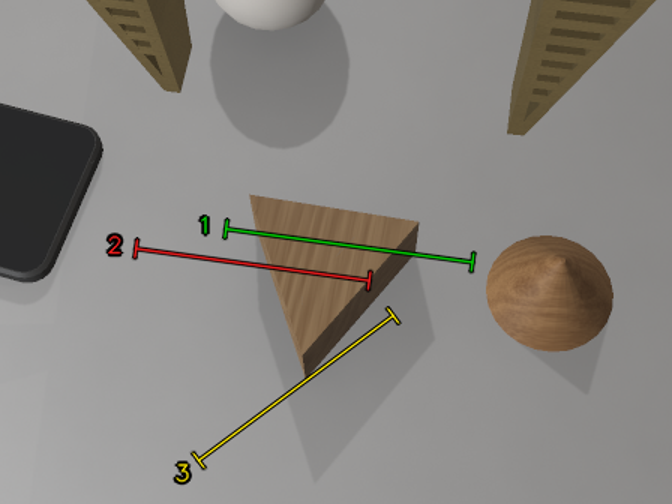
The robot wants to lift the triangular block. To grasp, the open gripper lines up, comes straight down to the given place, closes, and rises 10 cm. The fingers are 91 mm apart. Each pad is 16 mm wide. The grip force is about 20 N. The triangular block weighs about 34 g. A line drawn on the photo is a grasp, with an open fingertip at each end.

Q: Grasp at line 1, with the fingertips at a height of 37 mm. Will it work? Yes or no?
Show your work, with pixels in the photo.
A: Open fingertips: (226, 229) and (472, 262)
Way in: clear.
Between the pads: nothing. They close 9 mm short of it.
Answer: No
